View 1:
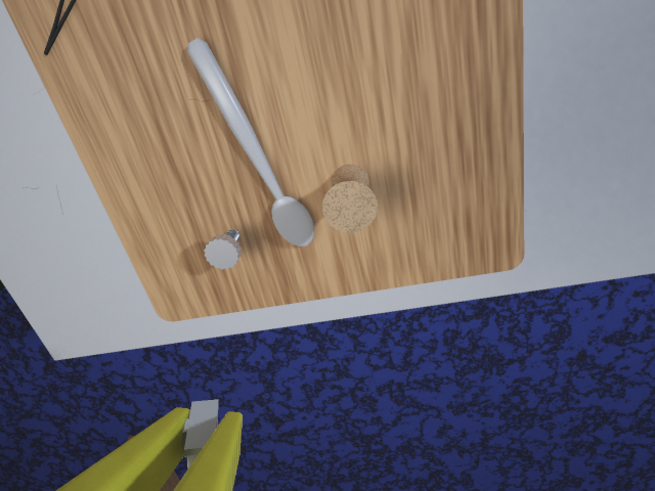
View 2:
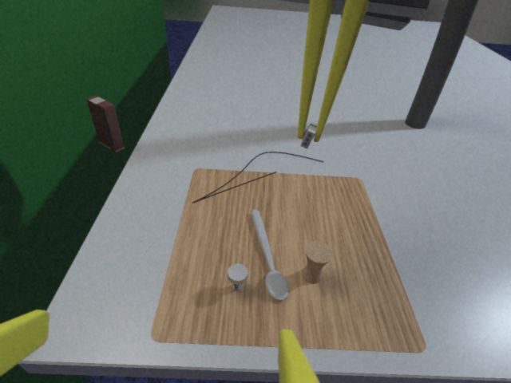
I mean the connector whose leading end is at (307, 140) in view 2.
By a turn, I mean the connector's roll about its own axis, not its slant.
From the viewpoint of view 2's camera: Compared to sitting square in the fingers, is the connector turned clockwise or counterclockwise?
clockwise
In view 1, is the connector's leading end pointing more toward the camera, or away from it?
away
